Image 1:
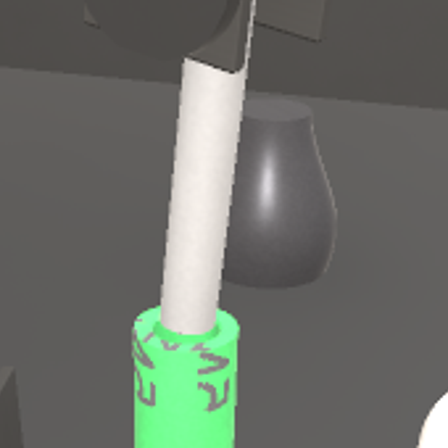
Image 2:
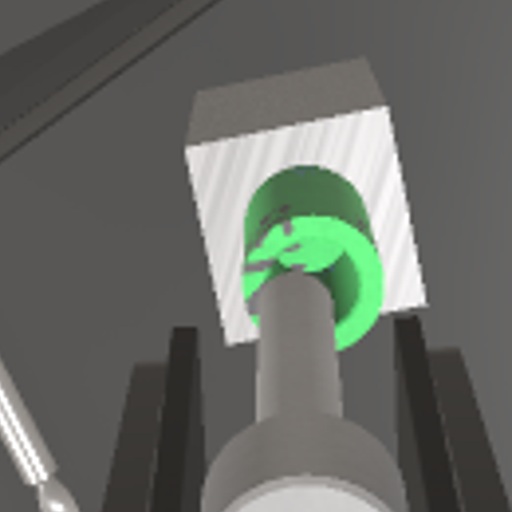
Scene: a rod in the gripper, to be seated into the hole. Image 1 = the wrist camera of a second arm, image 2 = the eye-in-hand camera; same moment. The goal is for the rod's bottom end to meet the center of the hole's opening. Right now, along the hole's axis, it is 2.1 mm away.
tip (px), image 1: (187, 320)
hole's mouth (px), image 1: (186, 326)
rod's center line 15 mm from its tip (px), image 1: (200, 204)
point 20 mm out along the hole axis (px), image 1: (188, 168)
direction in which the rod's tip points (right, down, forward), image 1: [-0.13, 0.85, 0.50]
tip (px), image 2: (294, 307)
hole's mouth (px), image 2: (313, 285)
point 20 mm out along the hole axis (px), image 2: (320, 338)
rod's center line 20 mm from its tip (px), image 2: (298, 389)
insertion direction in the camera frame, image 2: [-0.02, -0.19, 0.98]
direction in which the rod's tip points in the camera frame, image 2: [-0.02, -0.29, 0.96]
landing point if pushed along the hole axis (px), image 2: (294, 302)
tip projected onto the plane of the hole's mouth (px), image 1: (187, 335)
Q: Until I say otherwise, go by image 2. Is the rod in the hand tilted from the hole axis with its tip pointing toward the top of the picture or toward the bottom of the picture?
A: up
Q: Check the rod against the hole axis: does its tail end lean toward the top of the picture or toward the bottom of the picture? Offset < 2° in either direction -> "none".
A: down
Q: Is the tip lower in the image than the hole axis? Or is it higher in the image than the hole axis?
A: lower
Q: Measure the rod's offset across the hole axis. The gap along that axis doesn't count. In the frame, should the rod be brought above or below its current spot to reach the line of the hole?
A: Above
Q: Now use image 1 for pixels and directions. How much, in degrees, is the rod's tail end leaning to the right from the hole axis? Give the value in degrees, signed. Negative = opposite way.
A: 5
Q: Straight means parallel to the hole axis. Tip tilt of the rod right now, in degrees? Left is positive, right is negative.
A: +5°
